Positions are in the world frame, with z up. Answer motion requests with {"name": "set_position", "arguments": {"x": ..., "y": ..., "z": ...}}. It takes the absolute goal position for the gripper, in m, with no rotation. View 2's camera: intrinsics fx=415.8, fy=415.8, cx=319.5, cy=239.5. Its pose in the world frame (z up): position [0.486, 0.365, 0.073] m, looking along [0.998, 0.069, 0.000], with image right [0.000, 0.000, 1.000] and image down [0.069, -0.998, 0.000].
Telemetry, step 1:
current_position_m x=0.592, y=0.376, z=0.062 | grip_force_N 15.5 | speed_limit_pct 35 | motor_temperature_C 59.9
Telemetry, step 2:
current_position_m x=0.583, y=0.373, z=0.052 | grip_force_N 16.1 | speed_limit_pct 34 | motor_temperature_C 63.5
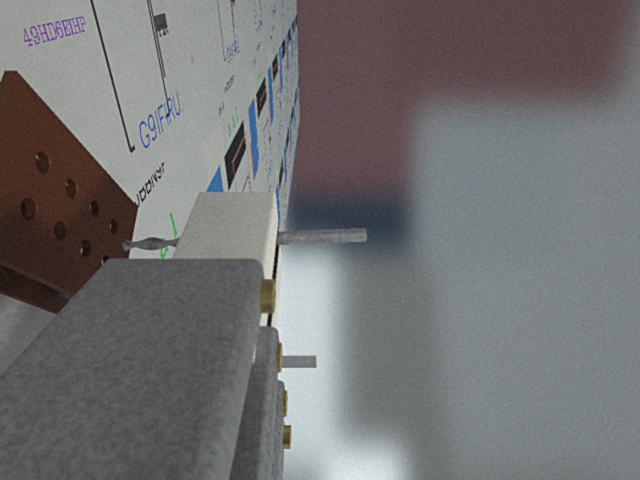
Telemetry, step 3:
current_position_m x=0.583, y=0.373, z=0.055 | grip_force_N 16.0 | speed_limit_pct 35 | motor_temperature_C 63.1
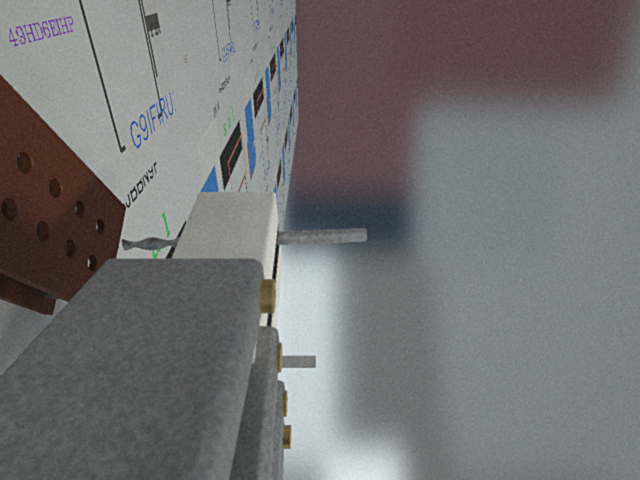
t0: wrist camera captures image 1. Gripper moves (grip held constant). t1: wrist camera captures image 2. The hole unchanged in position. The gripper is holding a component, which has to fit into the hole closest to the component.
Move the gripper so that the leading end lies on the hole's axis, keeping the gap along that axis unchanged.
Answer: {"name": "set_position", "arguments": {"x": 0.583, "y": 0.372, "z": 0.055}}
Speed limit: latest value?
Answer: 35%
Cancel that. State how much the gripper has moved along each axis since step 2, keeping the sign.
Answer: x=0.000, y=0.000, z=0.003
